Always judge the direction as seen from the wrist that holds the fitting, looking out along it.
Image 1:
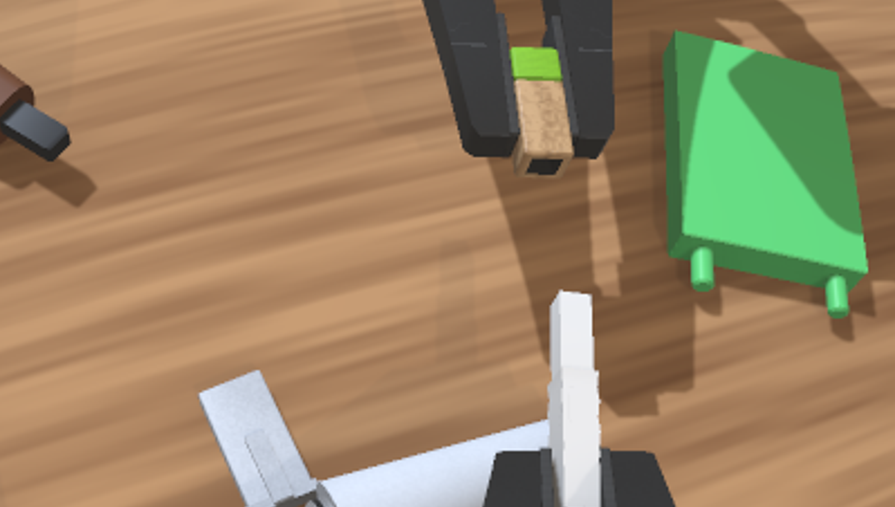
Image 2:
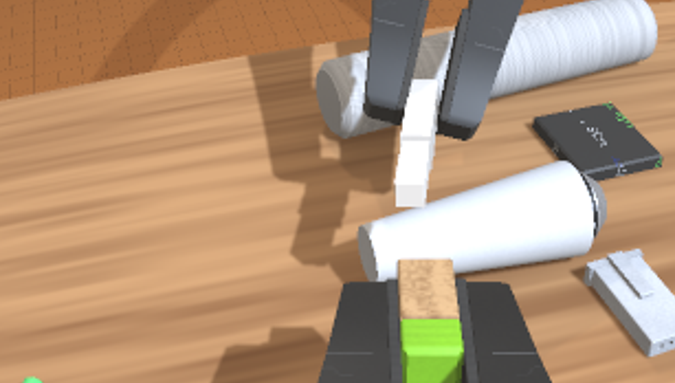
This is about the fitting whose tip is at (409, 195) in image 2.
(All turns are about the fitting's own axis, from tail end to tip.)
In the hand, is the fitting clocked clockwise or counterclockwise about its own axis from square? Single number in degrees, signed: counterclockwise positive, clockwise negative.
-15

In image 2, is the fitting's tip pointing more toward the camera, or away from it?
Toward
